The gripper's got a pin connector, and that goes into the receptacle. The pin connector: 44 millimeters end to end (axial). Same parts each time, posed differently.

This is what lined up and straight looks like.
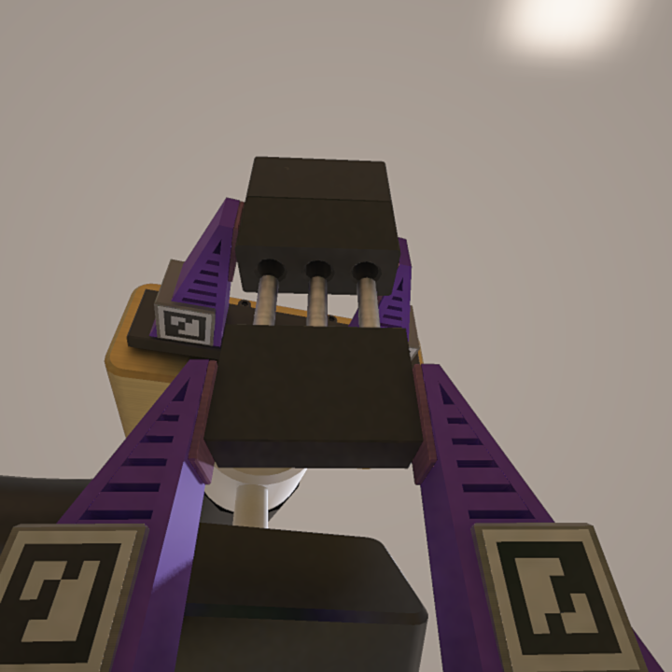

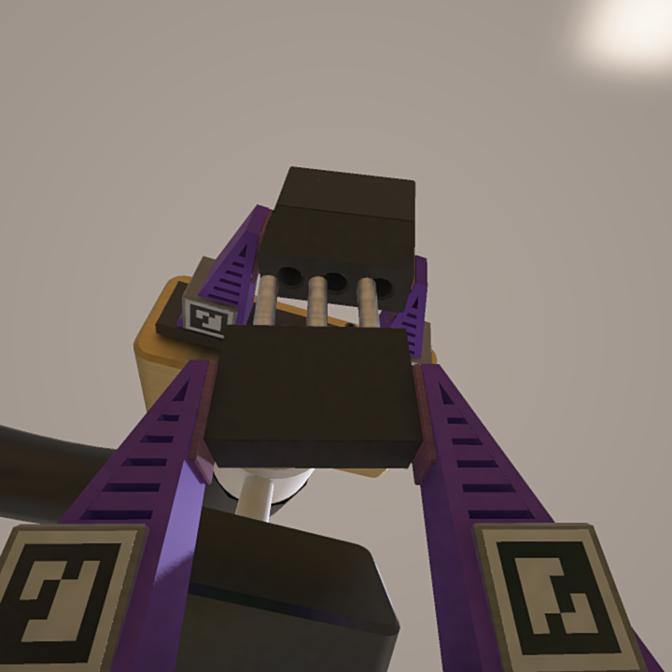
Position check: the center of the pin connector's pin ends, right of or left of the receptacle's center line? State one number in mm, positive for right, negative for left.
-4.1

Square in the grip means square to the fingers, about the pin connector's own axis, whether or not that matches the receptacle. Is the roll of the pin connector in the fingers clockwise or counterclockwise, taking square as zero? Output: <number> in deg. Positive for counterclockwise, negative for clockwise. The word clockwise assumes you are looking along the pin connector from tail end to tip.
0
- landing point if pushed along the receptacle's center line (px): (321, 269)

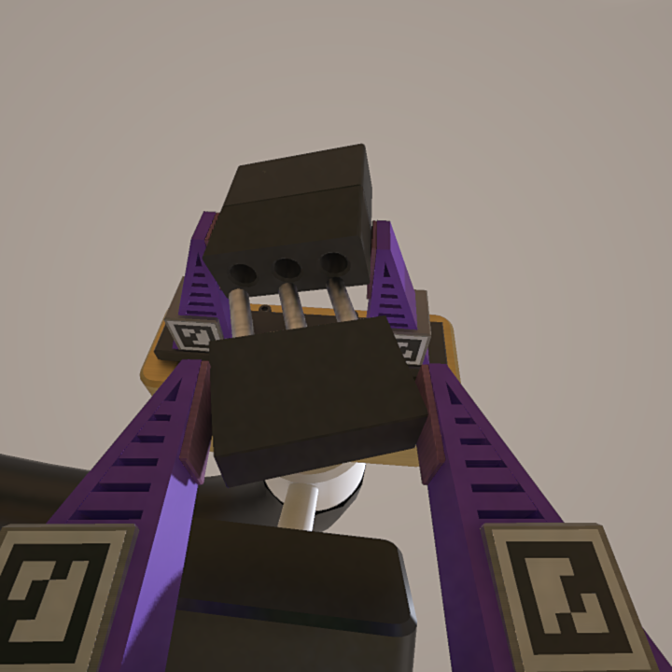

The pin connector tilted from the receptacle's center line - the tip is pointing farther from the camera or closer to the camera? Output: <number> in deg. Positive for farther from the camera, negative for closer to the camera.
+8

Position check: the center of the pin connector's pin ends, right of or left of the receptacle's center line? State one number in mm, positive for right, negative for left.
+1.1

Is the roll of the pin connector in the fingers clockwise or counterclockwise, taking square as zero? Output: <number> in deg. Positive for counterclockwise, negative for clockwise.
0
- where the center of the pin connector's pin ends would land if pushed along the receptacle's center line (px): (290, 277)

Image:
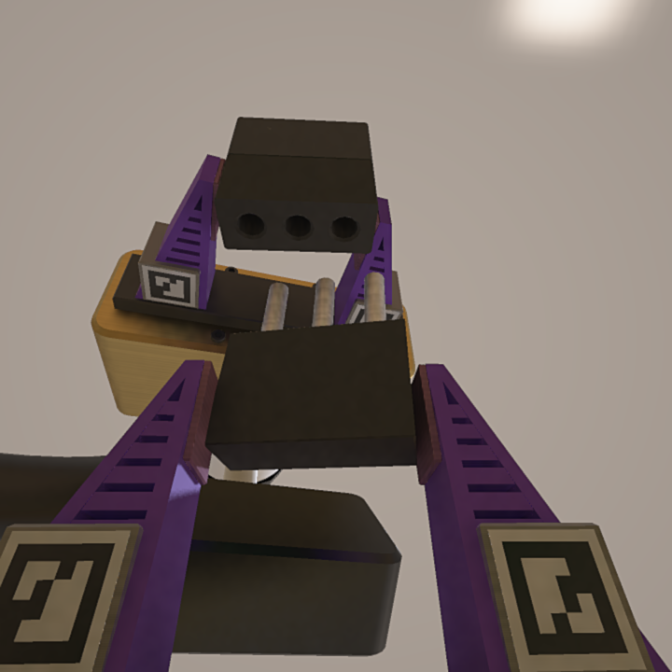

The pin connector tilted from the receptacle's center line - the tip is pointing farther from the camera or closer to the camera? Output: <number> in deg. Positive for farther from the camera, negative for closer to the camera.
+2

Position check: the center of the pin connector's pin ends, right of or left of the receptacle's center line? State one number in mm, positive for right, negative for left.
+7.5

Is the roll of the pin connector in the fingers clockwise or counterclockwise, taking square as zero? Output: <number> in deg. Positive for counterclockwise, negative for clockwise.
+13
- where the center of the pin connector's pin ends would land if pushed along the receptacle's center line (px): (325, 246)

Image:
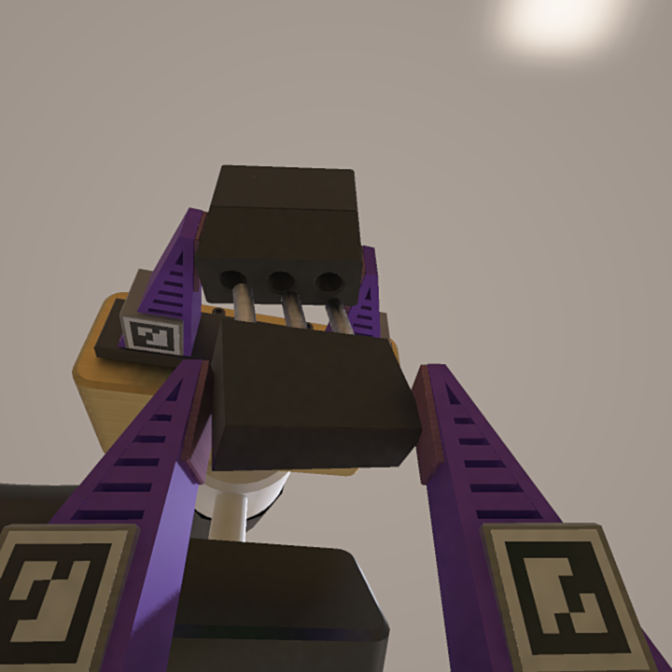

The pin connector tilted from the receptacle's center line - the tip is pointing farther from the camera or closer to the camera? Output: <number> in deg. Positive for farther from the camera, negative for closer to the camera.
+10

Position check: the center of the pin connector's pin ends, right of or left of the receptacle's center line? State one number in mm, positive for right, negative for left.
+2.6

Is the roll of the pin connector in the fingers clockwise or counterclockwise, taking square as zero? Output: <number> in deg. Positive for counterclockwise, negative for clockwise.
-18
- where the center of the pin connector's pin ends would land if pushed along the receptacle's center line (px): (290, 291)

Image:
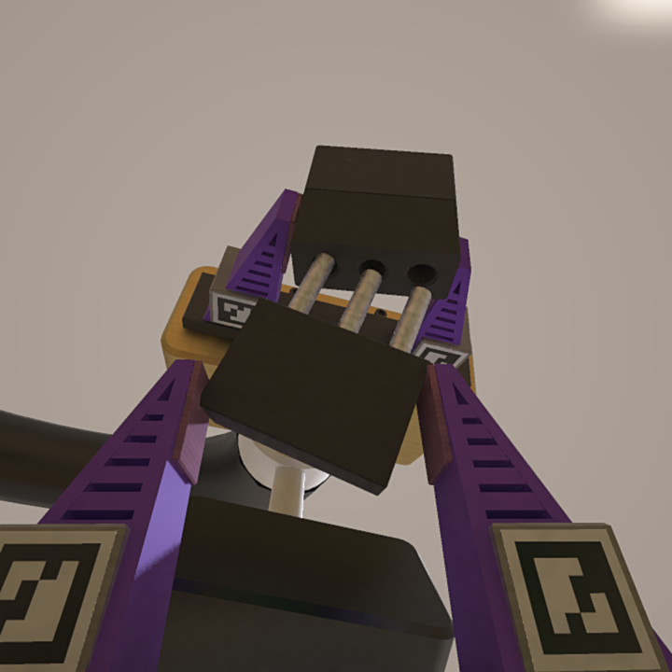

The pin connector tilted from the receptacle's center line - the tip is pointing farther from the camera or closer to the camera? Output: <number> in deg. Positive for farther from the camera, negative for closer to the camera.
-7

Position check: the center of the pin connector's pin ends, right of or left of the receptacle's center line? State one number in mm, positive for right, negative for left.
+0.2

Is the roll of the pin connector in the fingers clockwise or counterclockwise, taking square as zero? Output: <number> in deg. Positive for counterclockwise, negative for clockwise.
+2
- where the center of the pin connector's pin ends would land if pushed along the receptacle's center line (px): (373, 263)

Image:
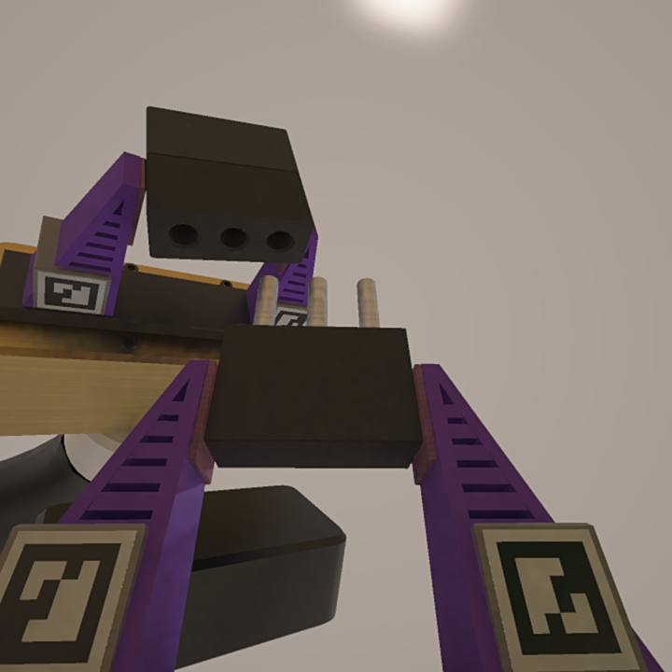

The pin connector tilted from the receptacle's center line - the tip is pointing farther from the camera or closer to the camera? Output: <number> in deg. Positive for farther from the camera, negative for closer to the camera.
+8

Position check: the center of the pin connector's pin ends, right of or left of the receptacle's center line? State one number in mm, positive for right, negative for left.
+18.3

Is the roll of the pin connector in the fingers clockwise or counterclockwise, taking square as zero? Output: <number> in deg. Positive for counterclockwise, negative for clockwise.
0
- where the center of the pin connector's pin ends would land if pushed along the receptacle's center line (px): (304, 236)

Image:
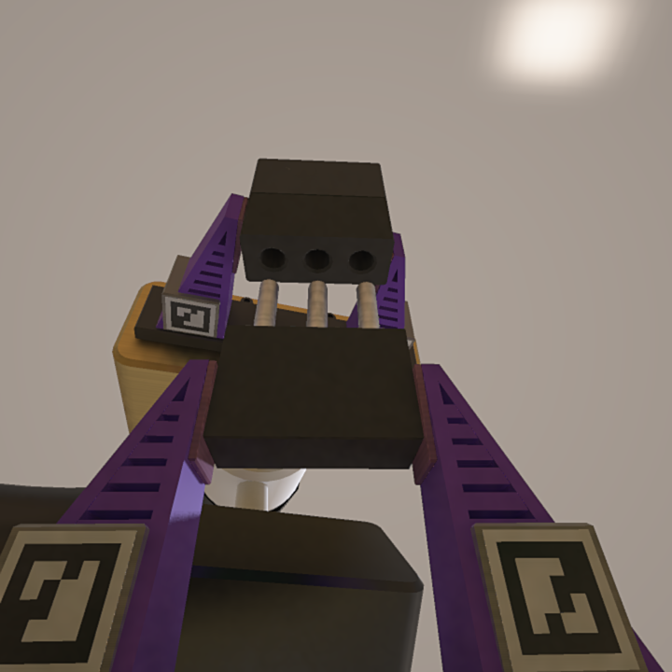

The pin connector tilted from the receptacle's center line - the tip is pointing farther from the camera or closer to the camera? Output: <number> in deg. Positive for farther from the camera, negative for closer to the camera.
0

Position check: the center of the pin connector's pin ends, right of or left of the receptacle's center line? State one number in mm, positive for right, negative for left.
+0.3

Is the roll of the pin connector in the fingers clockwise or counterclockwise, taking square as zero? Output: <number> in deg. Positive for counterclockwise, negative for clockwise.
0
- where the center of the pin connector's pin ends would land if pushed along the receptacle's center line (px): (318, 259)
